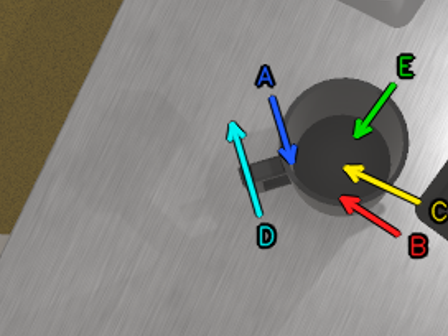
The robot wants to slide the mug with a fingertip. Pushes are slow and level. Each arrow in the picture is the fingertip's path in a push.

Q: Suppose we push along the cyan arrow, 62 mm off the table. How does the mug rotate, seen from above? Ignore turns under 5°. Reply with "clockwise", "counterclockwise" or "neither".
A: clockwise
